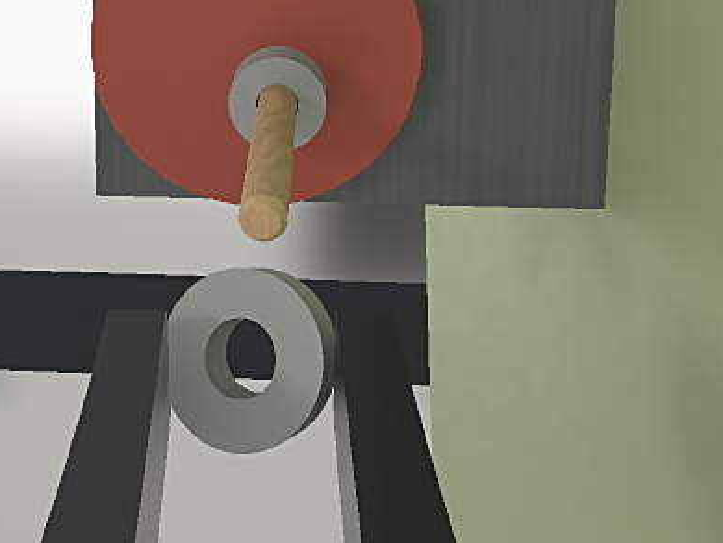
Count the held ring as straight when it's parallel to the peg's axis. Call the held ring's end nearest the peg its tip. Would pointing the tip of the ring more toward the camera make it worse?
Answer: No
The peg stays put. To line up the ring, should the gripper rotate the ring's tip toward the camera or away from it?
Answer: Rotate the tip 27° toward the camera.
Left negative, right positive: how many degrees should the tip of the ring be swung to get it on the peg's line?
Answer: -16°
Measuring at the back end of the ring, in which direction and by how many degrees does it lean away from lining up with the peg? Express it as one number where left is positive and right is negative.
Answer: +16°
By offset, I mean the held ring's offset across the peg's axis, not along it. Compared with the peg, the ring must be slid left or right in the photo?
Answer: Left
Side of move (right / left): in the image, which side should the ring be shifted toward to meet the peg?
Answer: Left
